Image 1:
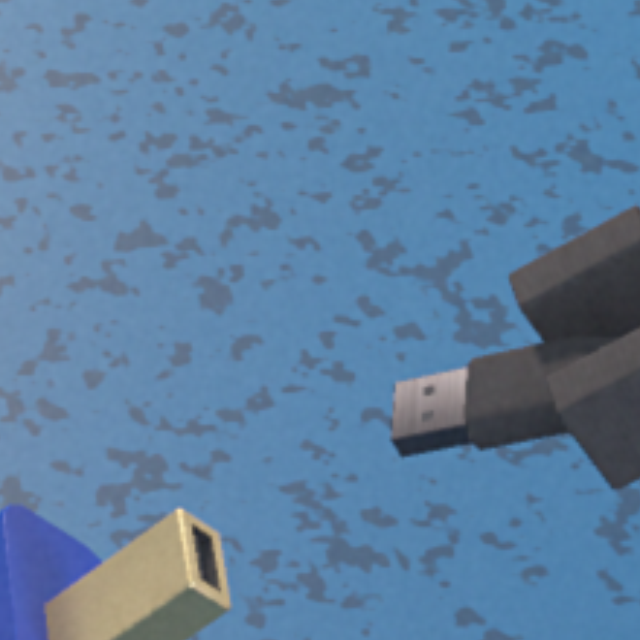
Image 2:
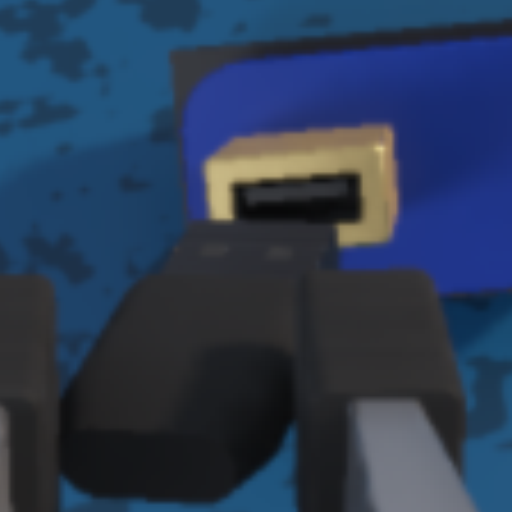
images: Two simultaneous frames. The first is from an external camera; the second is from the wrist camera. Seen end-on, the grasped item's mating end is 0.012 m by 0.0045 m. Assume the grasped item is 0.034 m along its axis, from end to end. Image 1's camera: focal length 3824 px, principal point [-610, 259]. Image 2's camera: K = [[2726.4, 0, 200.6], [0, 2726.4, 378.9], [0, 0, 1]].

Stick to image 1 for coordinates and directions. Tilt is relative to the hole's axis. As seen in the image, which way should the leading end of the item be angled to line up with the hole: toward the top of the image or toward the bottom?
bottom
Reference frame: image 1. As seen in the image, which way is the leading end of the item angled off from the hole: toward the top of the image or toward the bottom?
top
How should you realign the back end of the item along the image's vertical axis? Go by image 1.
Tilt it up
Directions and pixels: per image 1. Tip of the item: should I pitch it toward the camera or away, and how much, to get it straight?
Away, 4°
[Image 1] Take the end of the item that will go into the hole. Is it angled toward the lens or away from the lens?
Toward the lens
